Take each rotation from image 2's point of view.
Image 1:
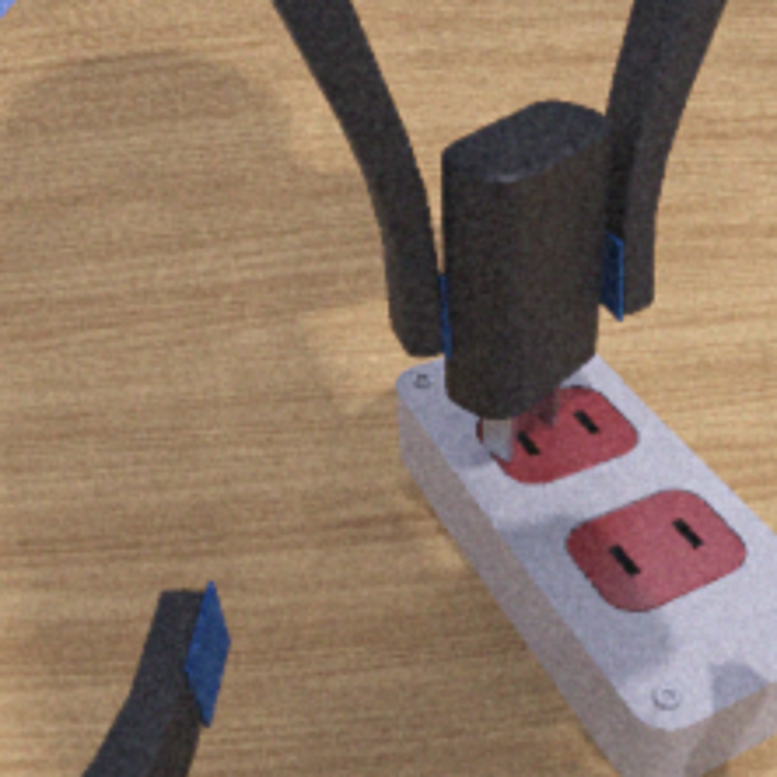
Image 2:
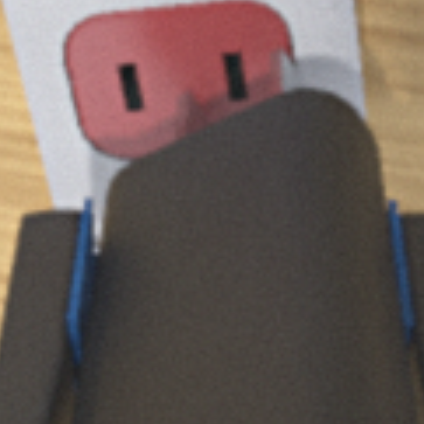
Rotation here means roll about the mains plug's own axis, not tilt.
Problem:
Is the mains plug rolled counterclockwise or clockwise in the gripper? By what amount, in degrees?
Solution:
30 deg counterclockwise

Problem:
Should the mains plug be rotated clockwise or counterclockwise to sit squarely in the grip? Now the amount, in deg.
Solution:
30 deg clockwise
